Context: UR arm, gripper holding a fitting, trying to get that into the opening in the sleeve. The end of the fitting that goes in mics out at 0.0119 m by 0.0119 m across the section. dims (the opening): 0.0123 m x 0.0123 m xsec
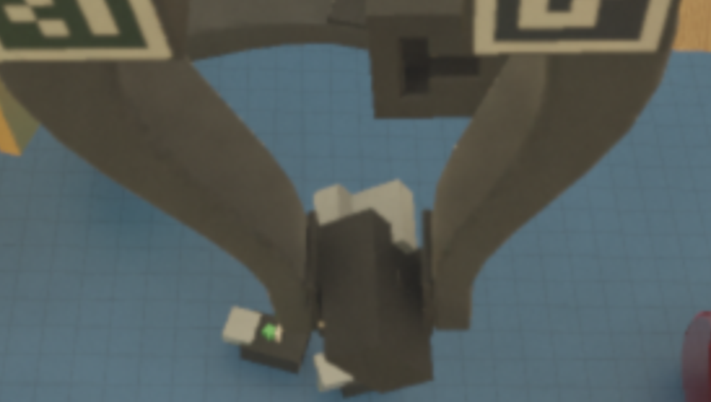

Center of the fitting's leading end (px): (370, 196)
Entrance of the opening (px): (440, 68)
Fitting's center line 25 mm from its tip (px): (379, 353)
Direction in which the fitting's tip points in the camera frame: [-0.07, -0.89, 0.44]
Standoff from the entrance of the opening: 26.2 mm
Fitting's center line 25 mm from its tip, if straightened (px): (365, 338)
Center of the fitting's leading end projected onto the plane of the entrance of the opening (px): (374, 72)
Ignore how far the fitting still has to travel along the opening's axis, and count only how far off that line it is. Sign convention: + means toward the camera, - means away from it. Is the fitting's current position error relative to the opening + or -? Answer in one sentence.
The error is -.
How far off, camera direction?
0.9 mm too far from the camera.
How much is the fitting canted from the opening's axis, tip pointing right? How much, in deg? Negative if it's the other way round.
-4
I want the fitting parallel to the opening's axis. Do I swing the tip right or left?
Right
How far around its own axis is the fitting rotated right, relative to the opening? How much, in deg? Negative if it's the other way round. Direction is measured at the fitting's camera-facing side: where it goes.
-27
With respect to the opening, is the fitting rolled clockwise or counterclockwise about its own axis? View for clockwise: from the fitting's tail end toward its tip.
Counterclockwise
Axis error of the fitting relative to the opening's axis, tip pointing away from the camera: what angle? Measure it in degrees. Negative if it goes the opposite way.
-10
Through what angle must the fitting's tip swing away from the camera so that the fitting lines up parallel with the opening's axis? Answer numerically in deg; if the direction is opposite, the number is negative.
10
